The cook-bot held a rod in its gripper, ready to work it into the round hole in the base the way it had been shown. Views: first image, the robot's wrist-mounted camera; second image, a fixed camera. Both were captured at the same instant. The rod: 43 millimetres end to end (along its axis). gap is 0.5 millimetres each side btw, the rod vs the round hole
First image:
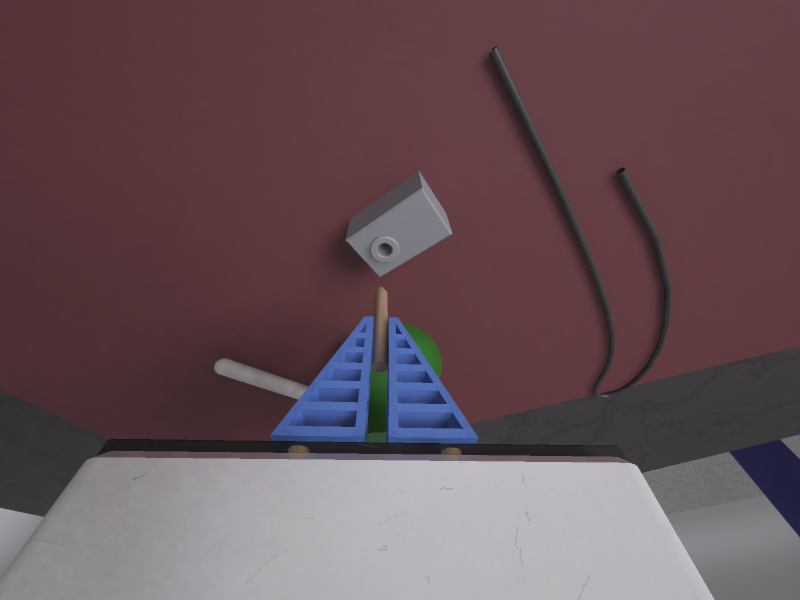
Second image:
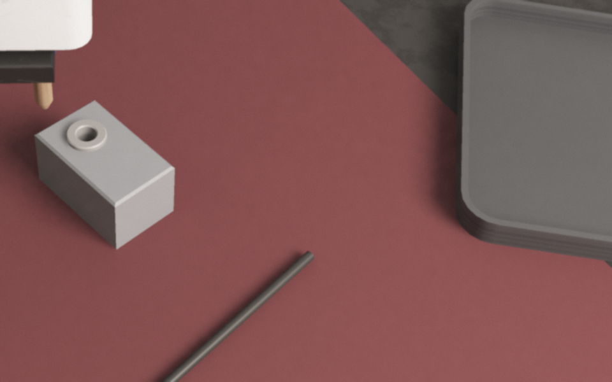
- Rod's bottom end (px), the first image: (381, 289)
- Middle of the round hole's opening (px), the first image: (384, 250)
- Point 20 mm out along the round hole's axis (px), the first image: (383, 276)
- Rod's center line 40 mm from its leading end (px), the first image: (380, 359)
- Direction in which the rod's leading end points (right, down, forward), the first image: [-0.04, -0.64, 0.77]
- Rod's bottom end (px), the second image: (44, 106)
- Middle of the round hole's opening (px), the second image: (86, 133)
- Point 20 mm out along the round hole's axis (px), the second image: (84, 90)
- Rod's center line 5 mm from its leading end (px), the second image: (43, 95)
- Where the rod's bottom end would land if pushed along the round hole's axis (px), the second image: (46, 131)
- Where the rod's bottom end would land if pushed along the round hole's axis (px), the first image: (381, 273)

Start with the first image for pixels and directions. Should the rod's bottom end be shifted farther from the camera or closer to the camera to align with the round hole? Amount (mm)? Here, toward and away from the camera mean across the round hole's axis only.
Closer, 12.7 mm

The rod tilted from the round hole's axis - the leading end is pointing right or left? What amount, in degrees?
Left, 1.2 deg

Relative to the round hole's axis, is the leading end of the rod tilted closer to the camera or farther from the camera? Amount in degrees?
0.0 deg
